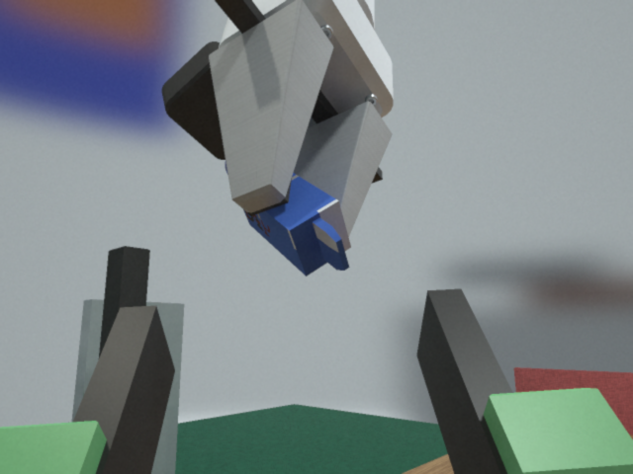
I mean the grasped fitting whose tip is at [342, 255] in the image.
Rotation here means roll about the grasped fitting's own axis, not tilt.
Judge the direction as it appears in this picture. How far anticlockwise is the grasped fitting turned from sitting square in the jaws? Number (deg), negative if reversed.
-23.5
